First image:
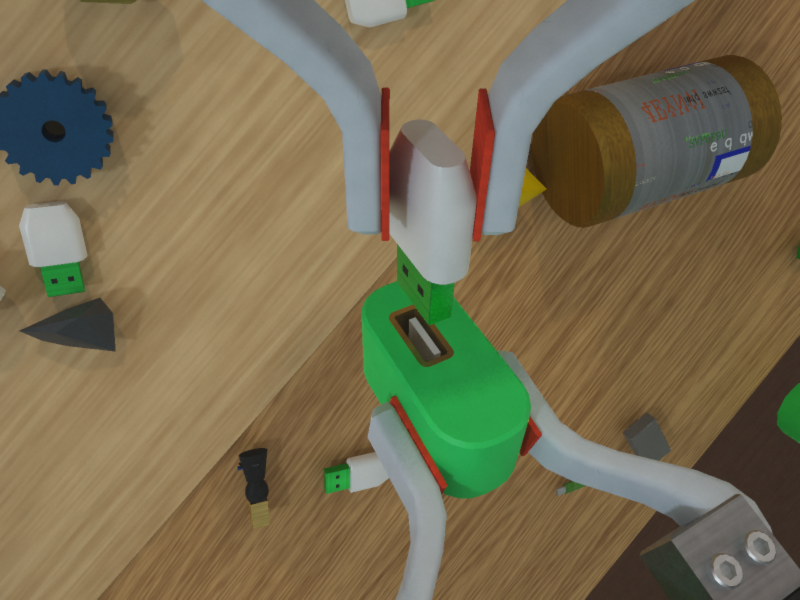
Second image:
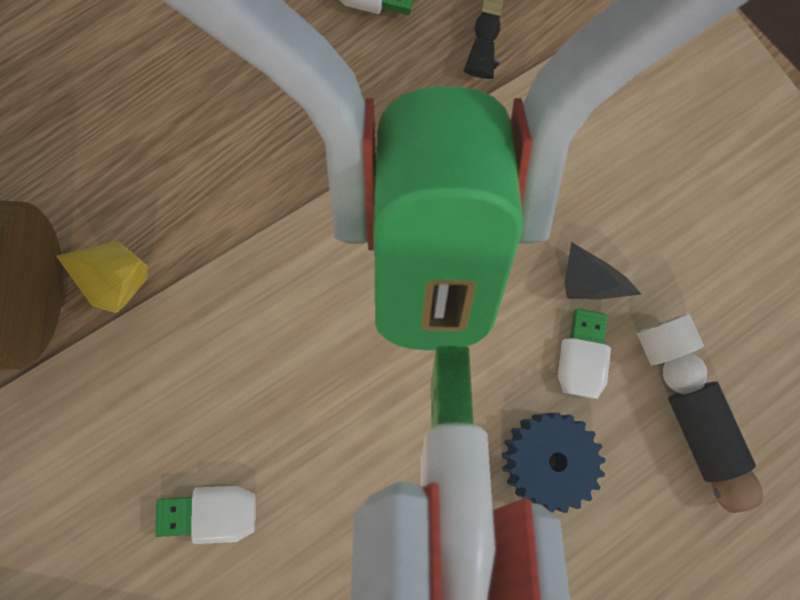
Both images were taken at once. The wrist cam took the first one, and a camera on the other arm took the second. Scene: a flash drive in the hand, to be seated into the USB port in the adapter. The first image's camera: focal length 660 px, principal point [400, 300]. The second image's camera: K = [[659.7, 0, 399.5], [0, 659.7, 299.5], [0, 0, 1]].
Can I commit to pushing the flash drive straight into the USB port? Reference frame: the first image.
Yes. It's lined up and straight, so slide it straight in.

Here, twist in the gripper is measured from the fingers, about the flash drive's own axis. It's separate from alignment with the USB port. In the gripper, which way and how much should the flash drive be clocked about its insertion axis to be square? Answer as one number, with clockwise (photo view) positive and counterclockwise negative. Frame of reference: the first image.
27°

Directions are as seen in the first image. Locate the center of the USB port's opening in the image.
[420, 334]

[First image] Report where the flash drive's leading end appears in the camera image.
[423, 299]

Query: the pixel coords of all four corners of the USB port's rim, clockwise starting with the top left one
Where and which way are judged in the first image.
[393, 316], [415, 308], [448, 353], [425, 362]

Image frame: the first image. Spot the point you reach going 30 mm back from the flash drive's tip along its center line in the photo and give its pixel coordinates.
[431, 155]

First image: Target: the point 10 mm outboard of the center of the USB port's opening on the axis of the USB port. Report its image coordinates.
[422, 297]

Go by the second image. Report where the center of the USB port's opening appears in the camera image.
[447, 306]

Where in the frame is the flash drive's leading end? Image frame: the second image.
[448, 364]

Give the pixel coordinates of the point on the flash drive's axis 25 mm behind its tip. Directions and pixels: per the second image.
[455, 549]

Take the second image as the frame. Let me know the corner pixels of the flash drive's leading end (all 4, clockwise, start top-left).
[436, 345], [469, 345], [460, 382], [430, 382]

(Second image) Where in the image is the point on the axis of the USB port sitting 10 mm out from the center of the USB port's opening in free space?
[449, 367]

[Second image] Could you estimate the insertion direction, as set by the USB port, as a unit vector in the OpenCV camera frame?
[0.01, -0.85, 0.53]

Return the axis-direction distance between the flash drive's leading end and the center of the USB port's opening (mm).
9.7 mm

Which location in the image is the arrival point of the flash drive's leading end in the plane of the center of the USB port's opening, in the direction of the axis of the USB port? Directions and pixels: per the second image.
[446, 306]

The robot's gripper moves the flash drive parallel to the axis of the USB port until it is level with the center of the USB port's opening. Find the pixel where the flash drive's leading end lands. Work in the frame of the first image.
[421, 334]

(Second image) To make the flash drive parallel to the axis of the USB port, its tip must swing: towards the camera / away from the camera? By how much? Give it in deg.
0°

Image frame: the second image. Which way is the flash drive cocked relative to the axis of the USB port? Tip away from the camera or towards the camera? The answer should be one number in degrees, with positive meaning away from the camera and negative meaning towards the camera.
0

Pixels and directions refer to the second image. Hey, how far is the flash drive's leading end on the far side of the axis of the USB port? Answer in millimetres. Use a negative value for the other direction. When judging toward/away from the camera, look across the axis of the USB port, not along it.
0.0
